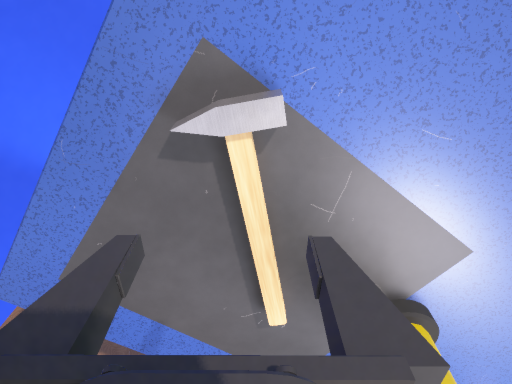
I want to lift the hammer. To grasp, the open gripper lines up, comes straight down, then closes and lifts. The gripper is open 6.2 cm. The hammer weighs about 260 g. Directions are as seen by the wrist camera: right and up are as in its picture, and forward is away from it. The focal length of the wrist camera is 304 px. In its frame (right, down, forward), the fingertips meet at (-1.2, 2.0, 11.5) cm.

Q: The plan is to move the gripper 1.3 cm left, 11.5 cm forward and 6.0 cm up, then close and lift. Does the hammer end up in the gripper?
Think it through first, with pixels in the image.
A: Open fingertips: (181, 138) and (263, 139)
Their height above the table: 1.0 cm
Way in: clear.
The fingers overlap it by 0.6 cm from their tips.
Width at the pads: 1.9 cm
Once gripped, the pads press on it about 5° from head-on.
Weight: about 260 g
Center of mass: (242, 138), 0.2 cm horizontally from the middle of where it's gripped
The pads can hold that.
Answer: Yes

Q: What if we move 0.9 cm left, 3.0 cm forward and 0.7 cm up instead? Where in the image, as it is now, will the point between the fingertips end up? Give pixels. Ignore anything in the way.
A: (211, 220)

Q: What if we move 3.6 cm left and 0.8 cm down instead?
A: (130, 267)
